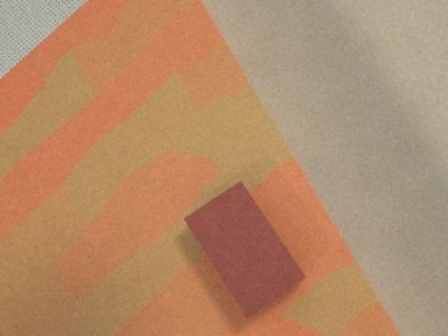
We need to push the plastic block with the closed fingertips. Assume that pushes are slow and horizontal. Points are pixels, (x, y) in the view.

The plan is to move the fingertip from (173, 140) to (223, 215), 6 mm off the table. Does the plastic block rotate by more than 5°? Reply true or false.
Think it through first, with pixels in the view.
In the view, it goes mostly down.
The center of mass is at (245, 248).
The push's line passes through the center of mass.
Pushing down, through the center of mass, slides it with almost no turn.
Answer: false
